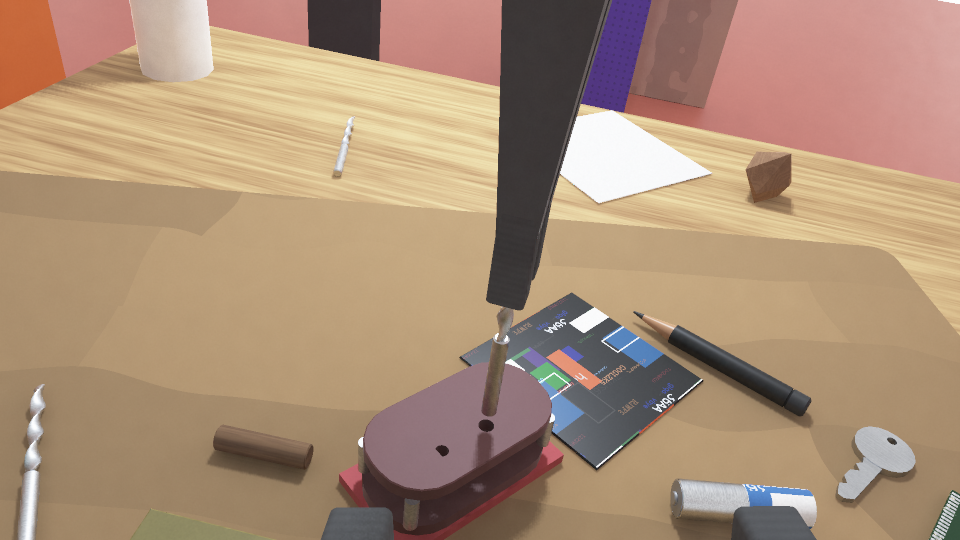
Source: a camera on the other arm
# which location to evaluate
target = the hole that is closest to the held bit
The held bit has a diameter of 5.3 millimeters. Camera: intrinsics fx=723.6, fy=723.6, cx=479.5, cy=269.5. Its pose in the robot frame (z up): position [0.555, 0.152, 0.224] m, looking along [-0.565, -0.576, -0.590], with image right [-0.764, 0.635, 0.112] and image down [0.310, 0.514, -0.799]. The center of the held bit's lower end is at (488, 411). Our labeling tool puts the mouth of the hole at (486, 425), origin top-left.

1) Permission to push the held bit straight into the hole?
Yes. It's lined up and straight, so push it straight in.
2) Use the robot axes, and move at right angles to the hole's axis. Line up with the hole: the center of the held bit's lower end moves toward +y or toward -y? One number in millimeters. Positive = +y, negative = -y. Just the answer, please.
0
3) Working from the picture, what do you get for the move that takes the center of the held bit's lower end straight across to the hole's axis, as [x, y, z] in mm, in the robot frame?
[0.0, 0.0, 0.0]
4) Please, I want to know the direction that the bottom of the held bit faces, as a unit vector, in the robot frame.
[0.00, 0.00, -1.00]
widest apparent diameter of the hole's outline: 16 px
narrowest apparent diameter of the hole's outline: 12 px
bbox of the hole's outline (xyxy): [478, 419, 494, 431]
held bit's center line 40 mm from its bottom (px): (503, 325)
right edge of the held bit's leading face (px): (494, 412)
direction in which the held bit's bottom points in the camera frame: [-0.11, 0.80, 0.59]
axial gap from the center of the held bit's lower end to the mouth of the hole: 7 mm
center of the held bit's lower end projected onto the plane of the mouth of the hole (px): (486, 425)
